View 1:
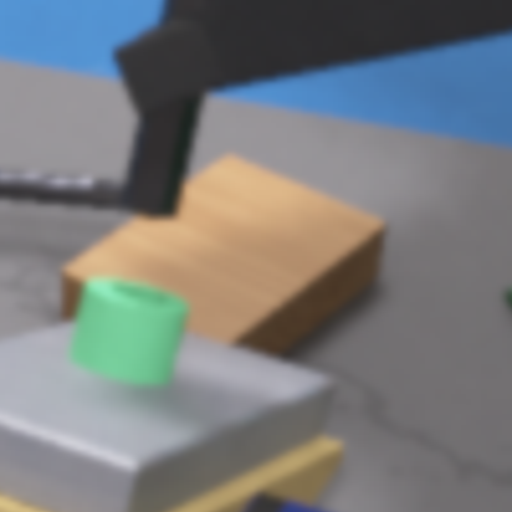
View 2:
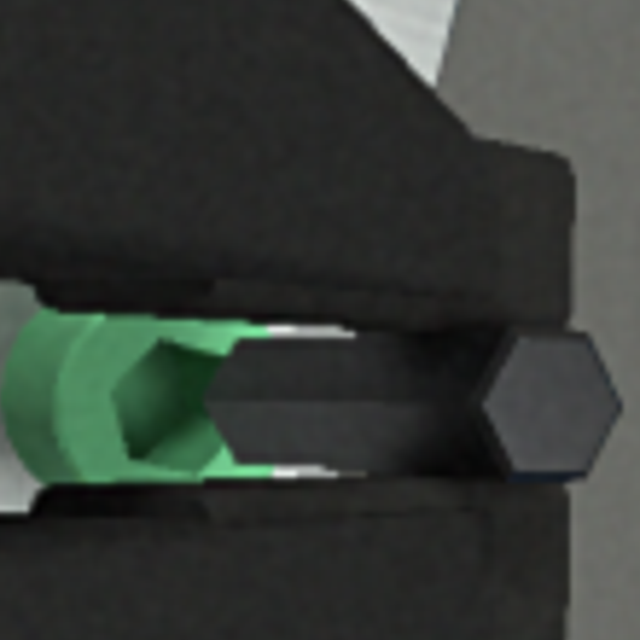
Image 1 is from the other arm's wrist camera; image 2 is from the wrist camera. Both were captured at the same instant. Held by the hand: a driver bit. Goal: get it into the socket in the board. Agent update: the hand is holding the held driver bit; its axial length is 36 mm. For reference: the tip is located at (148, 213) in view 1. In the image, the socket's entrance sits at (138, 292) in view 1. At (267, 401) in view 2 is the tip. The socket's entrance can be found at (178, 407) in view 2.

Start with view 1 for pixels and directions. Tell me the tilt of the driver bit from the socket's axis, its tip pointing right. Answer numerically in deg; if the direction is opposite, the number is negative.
1
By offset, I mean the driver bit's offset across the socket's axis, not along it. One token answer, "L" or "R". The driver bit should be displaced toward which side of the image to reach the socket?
R
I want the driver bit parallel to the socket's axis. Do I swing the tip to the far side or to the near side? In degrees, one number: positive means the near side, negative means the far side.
4
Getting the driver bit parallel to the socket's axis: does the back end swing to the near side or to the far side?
far side
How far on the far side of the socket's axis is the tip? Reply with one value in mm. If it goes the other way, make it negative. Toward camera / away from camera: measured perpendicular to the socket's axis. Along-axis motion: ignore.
-1.1
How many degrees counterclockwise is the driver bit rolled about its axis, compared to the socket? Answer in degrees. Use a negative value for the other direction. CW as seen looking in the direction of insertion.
13
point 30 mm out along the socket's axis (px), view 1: (188, 89)
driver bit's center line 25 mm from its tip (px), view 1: (185, 41)
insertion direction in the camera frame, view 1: [-0.20, 0.93, 0.30]
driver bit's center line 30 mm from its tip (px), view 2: (499, 404)
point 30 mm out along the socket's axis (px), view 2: (372, 448)
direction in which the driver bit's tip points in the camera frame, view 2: [-0.59, -0.01, 0.81]
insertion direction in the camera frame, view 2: [-0.57, -0.07, 0.82]
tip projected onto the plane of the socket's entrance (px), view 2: (198, 387)
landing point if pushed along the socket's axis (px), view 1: (128, 292)
